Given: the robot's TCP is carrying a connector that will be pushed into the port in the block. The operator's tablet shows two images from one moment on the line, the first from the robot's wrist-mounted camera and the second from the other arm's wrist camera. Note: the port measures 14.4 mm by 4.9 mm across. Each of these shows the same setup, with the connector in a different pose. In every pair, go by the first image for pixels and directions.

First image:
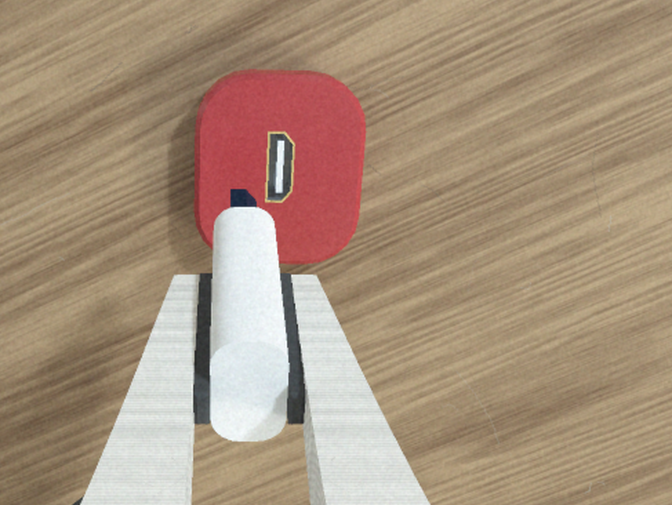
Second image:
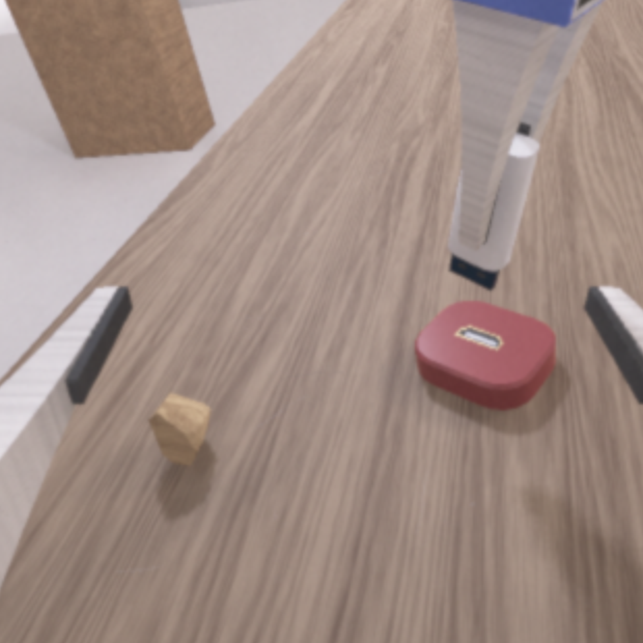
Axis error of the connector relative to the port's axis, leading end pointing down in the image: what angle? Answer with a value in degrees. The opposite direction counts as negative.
-13
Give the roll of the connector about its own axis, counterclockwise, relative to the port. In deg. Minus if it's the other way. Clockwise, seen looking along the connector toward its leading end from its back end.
1
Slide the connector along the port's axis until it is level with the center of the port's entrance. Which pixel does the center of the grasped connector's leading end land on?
(241, 183)

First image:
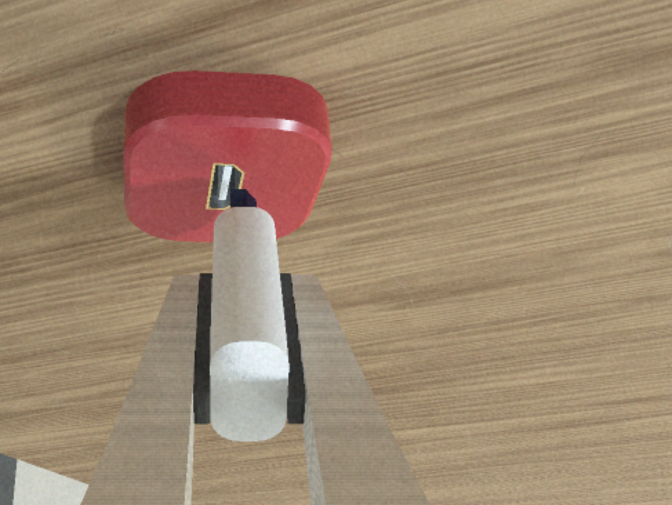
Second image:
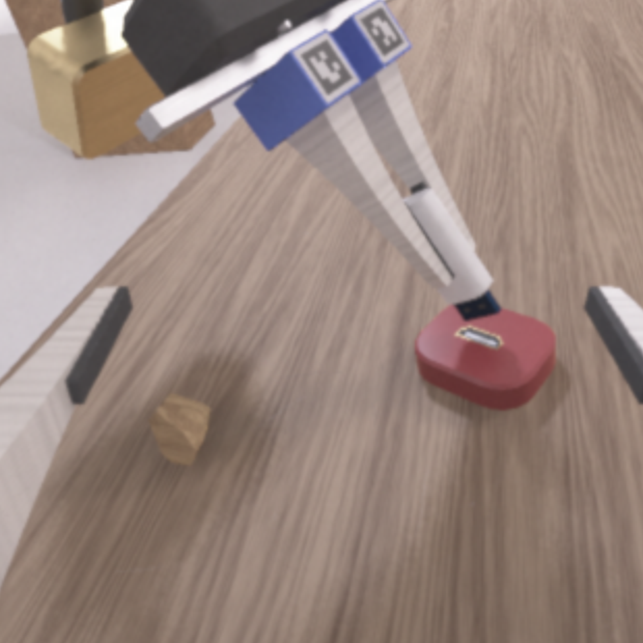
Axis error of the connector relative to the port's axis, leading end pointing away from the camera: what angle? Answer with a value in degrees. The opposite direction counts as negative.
31
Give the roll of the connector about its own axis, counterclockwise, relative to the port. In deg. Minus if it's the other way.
6
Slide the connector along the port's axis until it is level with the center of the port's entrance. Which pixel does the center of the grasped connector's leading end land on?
(241, 188)

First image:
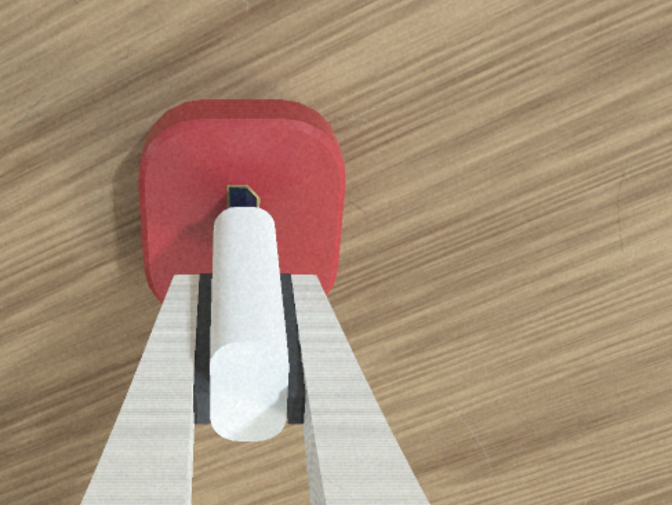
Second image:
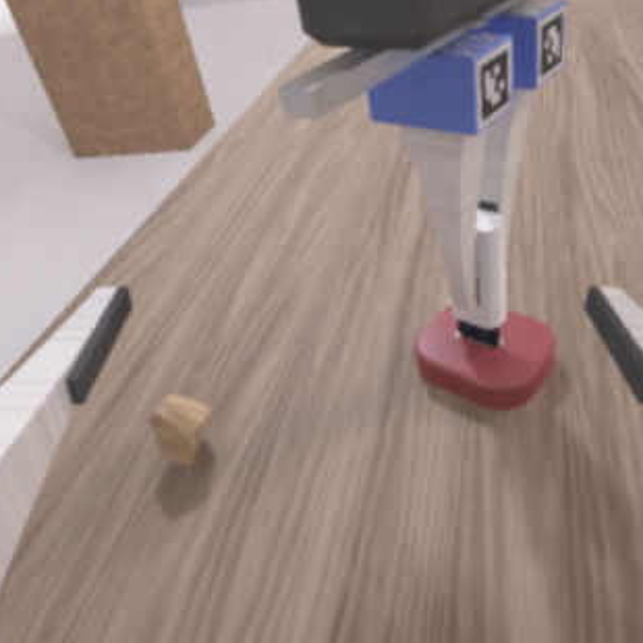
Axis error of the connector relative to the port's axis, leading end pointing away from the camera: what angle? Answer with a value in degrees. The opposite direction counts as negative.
0
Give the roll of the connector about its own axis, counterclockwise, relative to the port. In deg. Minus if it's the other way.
0
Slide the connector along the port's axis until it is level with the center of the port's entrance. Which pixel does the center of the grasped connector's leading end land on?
(242, 223)
